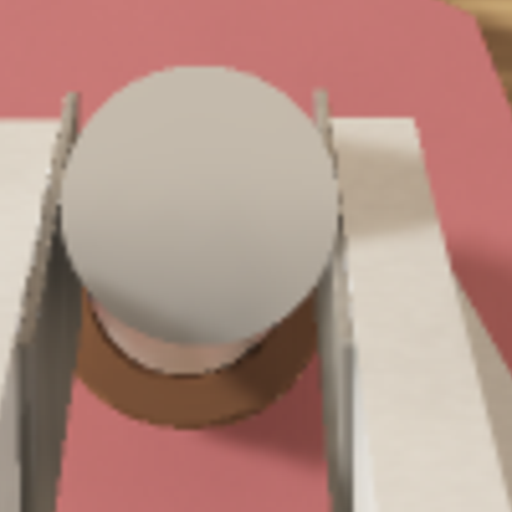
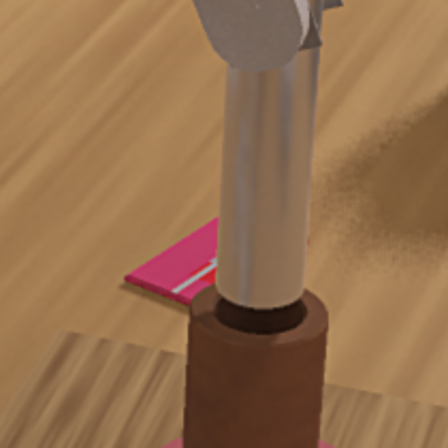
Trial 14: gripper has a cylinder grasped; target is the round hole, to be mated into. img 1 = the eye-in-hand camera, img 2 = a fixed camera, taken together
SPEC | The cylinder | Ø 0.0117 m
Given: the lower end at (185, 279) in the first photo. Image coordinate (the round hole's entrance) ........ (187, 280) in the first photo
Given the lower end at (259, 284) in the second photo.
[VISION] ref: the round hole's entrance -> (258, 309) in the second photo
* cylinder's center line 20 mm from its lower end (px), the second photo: (267, 152)
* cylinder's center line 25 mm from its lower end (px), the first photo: (190, 256)
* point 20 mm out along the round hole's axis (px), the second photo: (267, 176)
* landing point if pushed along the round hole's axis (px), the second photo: (258, 309)
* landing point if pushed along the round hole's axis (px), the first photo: (187, 282)
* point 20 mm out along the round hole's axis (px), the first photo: (178, 263)
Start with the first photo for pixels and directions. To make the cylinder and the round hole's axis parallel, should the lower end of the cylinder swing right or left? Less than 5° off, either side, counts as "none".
none
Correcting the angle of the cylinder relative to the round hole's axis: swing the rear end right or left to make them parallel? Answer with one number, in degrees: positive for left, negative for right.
2
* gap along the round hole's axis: 3.8 mm
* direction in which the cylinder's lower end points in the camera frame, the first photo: [-0.03, 0.21, 0.98]
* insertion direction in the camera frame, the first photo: [0.00, 0.21, 0.98]
